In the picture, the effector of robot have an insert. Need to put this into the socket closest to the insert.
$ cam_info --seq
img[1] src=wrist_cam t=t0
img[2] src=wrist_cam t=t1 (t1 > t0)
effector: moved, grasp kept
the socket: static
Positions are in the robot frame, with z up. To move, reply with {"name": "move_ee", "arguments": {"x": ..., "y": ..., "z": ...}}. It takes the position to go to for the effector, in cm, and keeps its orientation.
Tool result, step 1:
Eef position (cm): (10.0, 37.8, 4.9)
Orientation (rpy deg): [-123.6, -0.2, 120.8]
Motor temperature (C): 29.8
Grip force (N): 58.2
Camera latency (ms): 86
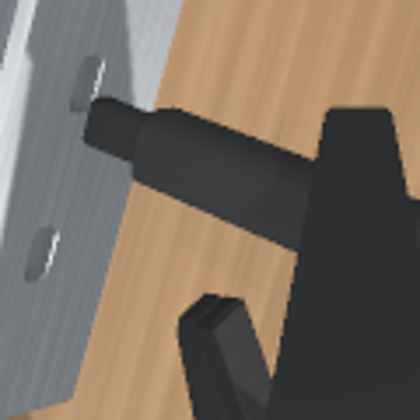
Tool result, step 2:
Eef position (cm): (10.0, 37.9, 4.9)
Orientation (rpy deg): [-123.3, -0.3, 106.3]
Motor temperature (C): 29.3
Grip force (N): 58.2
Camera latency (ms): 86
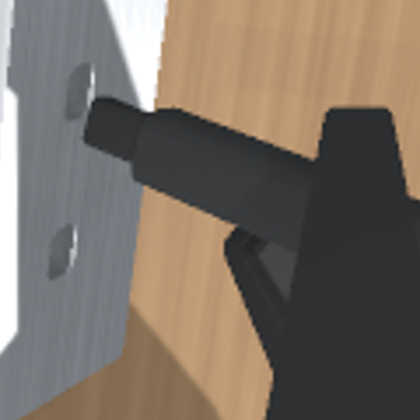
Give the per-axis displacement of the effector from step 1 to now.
(0.0, 0.1, 0.0)
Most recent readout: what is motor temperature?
29.3 C
